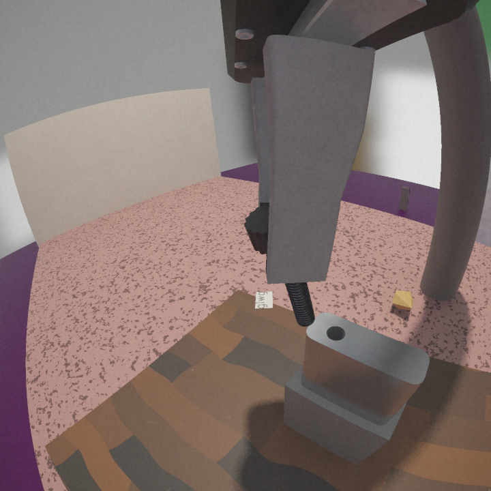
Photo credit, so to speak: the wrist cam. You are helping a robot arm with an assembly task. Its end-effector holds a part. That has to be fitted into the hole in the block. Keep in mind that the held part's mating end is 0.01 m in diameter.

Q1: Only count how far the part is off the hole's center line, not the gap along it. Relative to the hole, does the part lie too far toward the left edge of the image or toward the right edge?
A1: It lies too far toward the left edge.

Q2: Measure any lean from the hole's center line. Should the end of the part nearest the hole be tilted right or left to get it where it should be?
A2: left

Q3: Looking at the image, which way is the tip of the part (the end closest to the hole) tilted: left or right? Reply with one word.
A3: right

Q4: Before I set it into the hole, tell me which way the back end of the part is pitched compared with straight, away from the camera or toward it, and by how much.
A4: Toward the camera by 9°

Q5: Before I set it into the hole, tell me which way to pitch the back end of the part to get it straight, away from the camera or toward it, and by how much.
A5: Away from the camera by 9°

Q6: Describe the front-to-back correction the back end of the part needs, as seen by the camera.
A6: Leaning away from the camera
